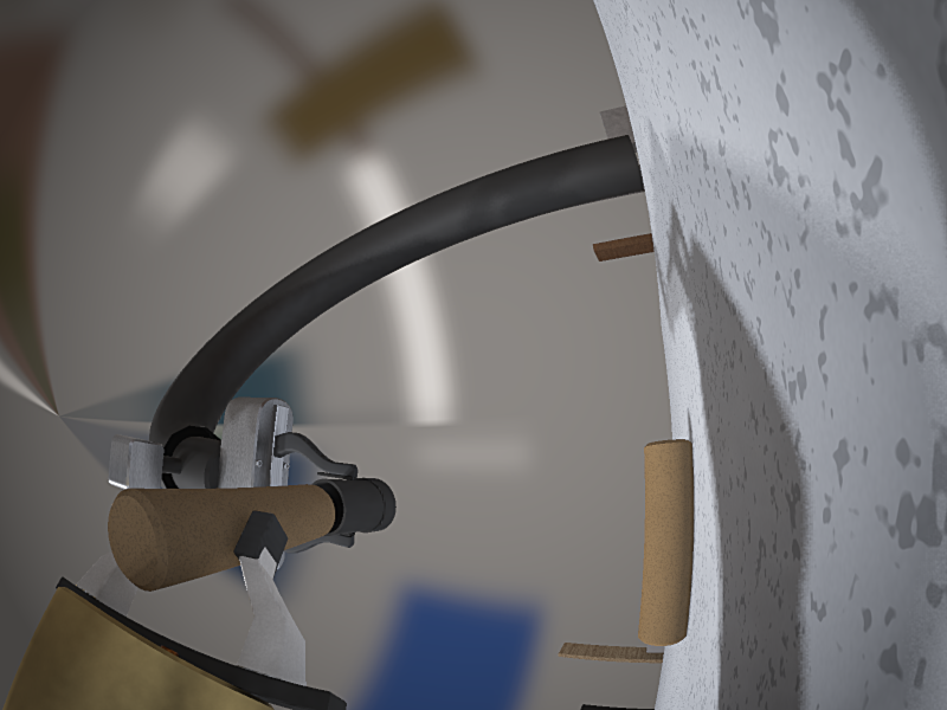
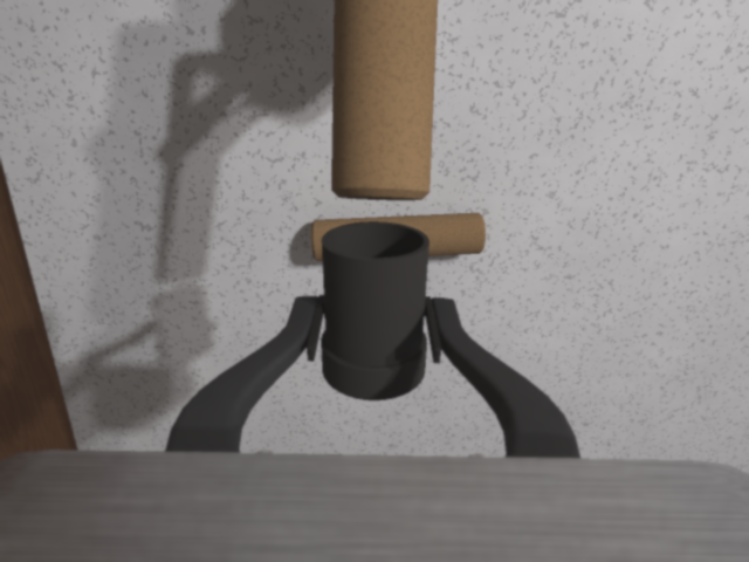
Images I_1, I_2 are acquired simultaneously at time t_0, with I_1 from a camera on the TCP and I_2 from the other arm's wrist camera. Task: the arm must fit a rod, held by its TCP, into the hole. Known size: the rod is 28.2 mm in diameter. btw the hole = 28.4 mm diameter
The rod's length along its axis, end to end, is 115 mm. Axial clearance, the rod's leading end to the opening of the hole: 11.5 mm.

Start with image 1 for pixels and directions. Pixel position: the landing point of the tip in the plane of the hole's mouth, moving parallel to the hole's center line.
(327, 510)
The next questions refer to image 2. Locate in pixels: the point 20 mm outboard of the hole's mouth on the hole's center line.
(376, 170)
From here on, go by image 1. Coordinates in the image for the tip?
(312, 511)
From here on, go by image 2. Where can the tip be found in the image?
(380, 198)
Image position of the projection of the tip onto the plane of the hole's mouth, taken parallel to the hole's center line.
(379, 236)
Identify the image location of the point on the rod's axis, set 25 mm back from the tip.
(382, 108)
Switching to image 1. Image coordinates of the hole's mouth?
(324, 507)
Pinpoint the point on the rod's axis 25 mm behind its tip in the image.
(287, 516)
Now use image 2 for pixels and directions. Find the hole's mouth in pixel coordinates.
(375, 238)
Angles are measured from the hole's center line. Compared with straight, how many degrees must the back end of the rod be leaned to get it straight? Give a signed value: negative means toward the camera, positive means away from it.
-19°
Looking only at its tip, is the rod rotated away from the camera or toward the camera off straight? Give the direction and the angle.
Toward the camera, 19°
